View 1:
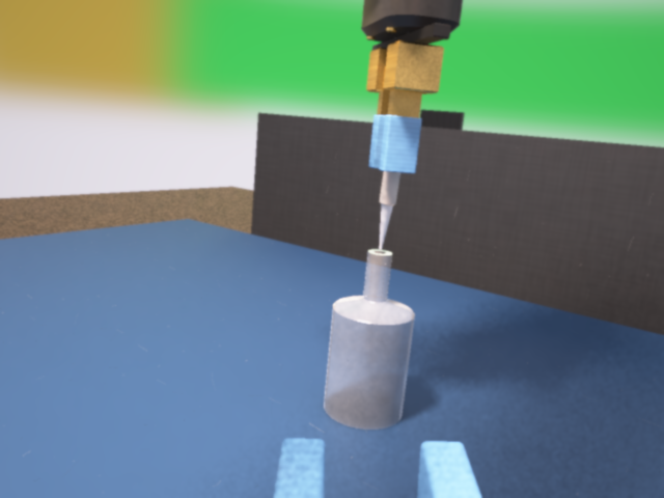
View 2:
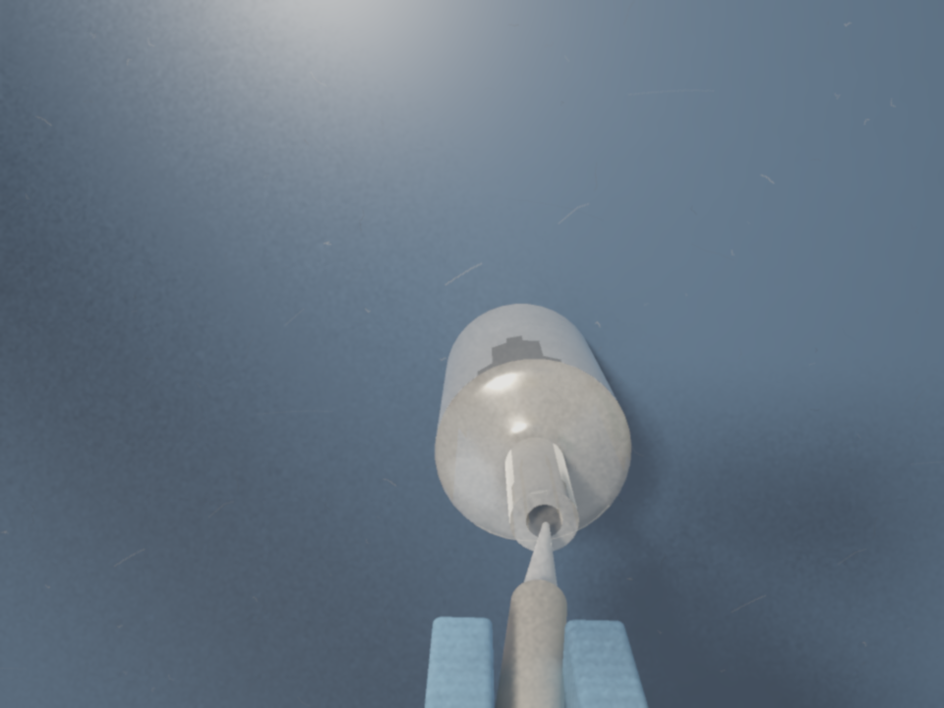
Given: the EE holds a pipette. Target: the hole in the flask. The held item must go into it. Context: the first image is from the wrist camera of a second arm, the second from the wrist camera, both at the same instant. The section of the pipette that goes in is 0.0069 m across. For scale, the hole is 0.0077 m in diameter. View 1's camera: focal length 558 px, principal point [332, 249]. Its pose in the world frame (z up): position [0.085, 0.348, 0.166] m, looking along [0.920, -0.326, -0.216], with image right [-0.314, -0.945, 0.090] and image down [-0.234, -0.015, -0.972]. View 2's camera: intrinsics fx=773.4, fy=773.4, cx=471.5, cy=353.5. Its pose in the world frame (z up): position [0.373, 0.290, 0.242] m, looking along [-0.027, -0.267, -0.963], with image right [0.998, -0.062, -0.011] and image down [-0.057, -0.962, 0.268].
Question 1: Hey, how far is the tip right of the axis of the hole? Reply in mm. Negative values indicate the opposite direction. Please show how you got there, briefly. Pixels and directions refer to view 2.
Tip at [545, 525], hole at [544, 521]
Gap along the axis ≈ 1.8 mm
Pushed straight in, it lands at [545, 521]
Its miss has a component of 0.7 px right
Scale that way ≈ 4.78 px/mm
Offset = 0.7 / 4.78 = 0.1 mm
=> 0.1
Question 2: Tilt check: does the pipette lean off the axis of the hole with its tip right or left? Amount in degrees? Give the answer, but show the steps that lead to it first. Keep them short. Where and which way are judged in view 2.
Tip at [545, 525]
50 mm back along its center line: [531, 686]
If it were straight, that would be at [573, 691]
The difference has a component of 40.7 px left
At about 6.88 px/mm, that's 40.7 / 6.88 = 5.9 mm
Its back end leans asin(5.9 / 50) = 7° that way, so its tip points right
=> right, 7°
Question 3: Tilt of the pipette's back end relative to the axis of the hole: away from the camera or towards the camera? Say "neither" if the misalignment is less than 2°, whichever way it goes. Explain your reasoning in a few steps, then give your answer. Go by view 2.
If it were straight, the pipette would be seen about 28° from end-on
It's seen about 27° from end-on
Its back end leans 28 - 27 = 1° towards the camera, so its tip points away from the camera
=> neither
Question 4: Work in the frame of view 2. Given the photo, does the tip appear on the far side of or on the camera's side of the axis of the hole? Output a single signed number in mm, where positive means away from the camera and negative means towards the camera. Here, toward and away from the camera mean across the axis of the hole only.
0.0
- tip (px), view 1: [380, 249]
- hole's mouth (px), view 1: [380, 252]
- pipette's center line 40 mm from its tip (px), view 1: [390, 184]
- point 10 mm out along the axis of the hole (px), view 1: [382, 236]
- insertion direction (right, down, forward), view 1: [-0.09, 0.97, 0.22]
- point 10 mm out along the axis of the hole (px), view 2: [548, 545]
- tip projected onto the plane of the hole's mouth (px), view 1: [380, 252]
